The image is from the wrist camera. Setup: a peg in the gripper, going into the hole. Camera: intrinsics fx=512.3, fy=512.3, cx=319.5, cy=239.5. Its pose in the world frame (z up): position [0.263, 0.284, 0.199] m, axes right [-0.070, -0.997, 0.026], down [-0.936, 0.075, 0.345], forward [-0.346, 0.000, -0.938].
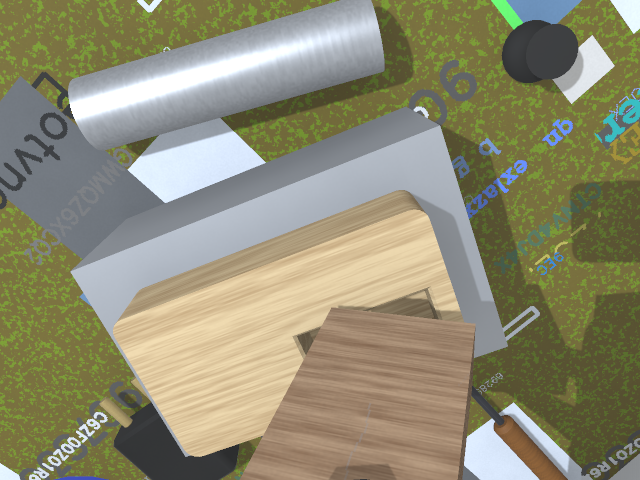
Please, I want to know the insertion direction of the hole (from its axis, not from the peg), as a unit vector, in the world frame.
[0.00, 0.00, -1.00]

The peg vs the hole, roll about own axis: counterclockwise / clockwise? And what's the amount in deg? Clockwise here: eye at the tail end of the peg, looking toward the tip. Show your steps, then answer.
Across its tip, its midline runs from [339, 334] to [469, 351]
Matched to the hole, that would run from [343, 349] to [467, 334]
So it's rolled about 17° clockwise
Answer: clockwise, 17 deg

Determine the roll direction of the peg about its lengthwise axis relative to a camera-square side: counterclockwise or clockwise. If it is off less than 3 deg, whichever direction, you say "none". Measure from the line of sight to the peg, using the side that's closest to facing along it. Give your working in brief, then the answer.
Across its tip, its midline runs from [339, 334] to [469, 351]
Square to the camera, that would run from [340, 321] to [466, 363]
So it's rolled about 14° counterclockwise
Answer: counterclockwise

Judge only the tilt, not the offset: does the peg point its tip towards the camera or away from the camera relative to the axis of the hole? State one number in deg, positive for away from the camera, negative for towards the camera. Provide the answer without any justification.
-3

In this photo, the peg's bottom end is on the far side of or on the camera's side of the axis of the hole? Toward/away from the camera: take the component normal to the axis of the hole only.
camera's side

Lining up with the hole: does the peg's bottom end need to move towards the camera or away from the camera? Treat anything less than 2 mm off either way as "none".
away

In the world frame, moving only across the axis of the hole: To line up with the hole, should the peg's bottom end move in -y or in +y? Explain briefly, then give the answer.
Move right ≈ -7.5 mm, along [0.21, -0.98, 0.00]
Move away from the camera ≈ 3.4 mm, along [-0.98, -0.21, 0.00]
y: -7.5 × -0.98 + 3.4 × -0.21 = 6.6 mm
Answer: +y

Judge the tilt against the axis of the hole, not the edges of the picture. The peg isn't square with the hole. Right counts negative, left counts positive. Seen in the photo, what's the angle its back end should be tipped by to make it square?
-22°

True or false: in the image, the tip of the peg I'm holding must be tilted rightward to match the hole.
False

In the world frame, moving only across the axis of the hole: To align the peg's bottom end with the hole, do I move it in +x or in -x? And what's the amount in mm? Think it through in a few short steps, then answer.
Move right ≈ -7.5 mm, along [0.21, -0.98, 0.00]
Move away from the camera ≈ 3.4 mm, along [-0.98, -0.21, 0.00]
x: -7.5 × 0.21 + 3.4 × -0.98 = -4.9 mm
Answer: -x, 4.9 mm

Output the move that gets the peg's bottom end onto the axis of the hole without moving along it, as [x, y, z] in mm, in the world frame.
[-4.9, 6.7, 0.0]

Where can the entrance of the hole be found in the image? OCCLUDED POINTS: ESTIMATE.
[374, 345]

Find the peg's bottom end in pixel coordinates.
[402, 342]

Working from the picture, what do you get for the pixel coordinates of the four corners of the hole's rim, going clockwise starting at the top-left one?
[296, 337], [428, 290], [450, 352], [324, 395]

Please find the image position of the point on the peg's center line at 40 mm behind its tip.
[365, 464]

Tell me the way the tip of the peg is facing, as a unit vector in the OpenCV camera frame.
[0.32, -0.46, 0.83]

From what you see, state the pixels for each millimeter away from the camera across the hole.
3.0

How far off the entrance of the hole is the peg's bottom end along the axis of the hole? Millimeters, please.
7.3 mm

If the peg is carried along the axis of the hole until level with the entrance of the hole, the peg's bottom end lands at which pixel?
[397, 328]

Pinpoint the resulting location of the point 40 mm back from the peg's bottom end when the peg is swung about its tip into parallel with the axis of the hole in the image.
[438, 451]
